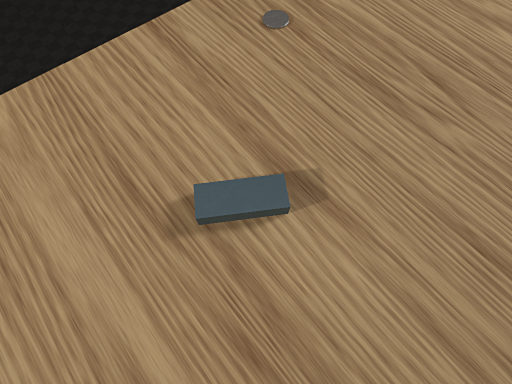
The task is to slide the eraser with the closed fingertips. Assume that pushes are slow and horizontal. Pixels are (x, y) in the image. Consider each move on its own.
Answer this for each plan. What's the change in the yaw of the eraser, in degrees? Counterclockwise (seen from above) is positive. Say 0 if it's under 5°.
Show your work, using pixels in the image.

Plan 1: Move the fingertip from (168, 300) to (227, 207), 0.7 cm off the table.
Center of mass: (241, 199)
Looking along the push, its line passes 0.4 cm left of the center of mass.
The fingertip meets that side 37° from head-on, so it slides along it, and the force ends up left of the center of mass.
That turns it clockwise.
Answer: -22

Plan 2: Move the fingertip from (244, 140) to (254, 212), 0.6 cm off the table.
Center of mass: (241, 199)
Looking along the push, its line passes 0.7 cm left of the center of mass.
Pushing on the left turns it clockwise.
Answer: -32

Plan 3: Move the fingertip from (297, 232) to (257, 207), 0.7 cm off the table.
Center of mass: (241, 199)
The line of the push goes through the center of mass.
The fingertip meets that side 48° from head-on, so it slides along it, and the force ends up right of the center of mass.
That turns it counterclockwise.
Answer: 19

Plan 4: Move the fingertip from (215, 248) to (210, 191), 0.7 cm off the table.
Center of mass: (241, 199)
Looking along the push, its line passes 1.8 cm left of the center of mass.
Pushing on the left turns it clockwise.
Answer: -45

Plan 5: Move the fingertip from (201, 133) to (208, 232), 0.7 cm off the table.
Center of mass: (241, 199)
Looking along the push, its line passes 2.1 cm right of the center of mass.
Pushing on the right turns it counterclockwise.
Answer: 53

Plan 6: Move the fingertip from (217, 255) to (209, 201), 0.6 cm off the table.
Center of mass: (241, 199)
Looking along the push, its line passes 1.9 cm left of the center of mass.
Pushing on the left turns it clockwise.
Answer: -34
